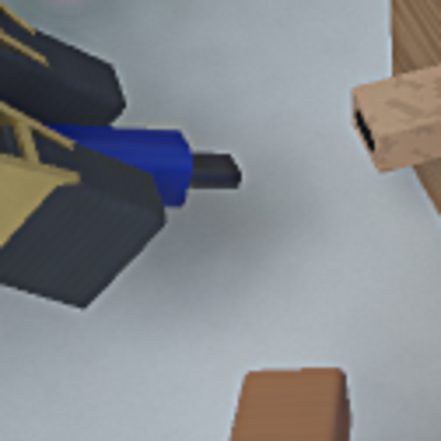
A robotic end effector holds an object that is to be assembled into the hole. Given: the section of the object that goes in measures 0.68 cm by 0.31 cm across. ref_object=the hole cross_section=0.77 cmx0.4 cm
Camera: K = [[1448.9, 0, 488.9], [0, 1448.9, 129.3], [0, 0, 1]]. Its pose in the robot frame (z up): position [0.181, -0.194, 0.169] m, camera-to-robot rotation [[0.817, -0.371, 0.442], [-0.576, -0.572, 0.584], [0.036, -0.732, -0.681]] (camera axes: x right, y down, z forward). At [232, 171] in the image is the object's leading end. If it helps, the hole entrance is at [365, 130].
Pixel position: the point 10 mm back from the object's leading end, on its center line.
[159, 168]
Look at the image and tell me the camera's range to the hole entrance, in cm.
20.5 cm
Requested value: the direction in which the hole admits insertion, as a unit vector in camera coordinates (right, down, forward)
[0.91, -0.25, 0.32]
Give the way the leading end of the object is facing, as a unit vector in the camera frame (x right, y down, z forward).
[0.86, 0.05, 0.51]
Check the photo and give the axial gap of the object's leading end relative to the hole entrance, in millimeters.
20.1 mm
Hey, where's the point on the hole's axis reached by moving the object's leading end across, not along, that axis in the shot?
[226, 167]
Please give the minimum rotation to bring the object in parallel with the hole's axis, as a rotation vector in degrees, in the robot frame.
[-4, -20, 2]
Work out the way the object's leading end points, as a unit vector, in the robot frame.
[0.91, -0.22, -0.35]
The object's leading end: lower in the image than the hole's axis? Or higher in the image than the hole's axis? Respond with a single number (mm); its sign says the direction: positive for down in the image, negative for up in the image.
0.7
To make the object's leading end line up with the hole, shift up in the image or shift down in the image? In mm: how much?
up, 0.7 mm
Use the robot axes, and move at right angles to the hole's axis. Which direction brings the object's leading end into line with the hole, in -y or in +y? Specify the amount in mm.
+y, 3.6 mm
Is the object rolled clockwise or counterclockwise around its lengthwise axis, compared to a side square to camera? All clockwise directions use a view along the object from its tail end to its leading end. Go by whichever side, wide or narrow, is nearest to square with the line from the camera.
clockwise
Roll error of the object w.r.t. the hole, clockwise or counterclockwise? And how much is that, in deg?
Unclear from this view: probably between 3° clockwise and 30° counterclockwise. A closer look or another angle would help.
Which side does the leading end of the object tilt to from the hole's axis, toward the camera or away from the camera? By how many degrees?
away, 13°
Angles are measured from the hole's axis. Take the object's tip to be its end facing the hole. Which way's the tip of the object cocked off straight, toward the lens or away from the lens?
Away
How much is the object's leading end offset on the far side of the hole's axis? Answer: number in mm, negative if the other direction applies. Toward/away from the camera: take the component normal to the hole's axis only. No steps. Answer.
-4.5
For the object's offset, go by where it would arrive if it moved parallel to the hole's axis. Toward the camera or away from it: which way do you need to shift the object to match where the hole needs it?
Away
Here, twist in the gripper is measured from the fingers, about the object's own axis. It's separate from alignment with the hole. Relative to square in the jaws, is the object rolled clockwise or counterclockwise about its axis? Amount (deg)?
Hard to tell from this view: somewhere between 2° clockwise and 30° counterclockwise. I'd look again from closer, or from another side.
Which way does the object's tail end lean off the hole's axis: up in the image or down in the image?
up
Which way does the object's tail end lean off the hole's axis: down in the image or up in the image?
up
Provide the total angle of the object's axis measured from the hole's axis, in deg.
21°
